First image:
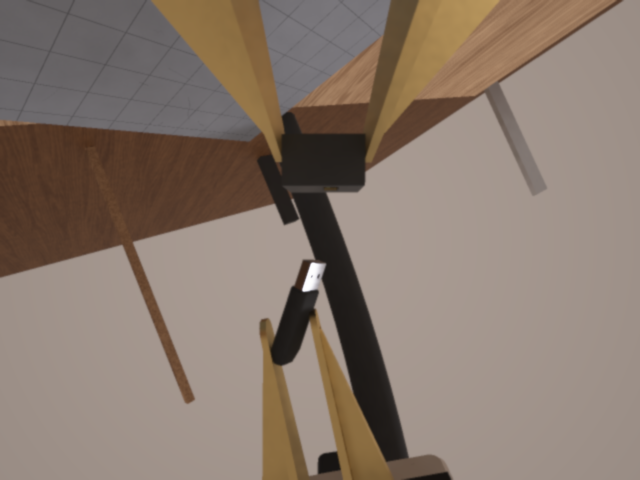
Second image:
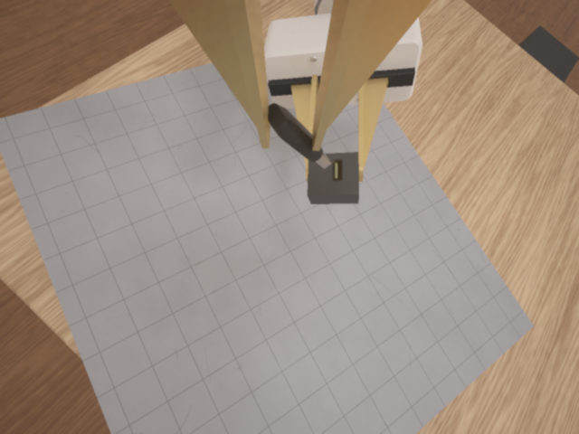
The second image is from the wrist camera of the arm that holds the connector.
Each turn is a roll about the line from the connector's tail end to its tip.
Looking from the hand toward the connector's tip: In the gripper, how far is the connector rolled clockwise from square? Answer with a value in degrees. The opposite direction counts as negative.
-31

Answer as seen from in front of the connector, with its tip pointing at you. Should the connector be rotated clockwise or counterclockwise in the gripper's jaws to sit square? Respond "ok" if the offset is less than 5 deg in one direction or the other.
counterclockwise

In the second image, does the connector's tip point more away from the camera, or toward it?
away
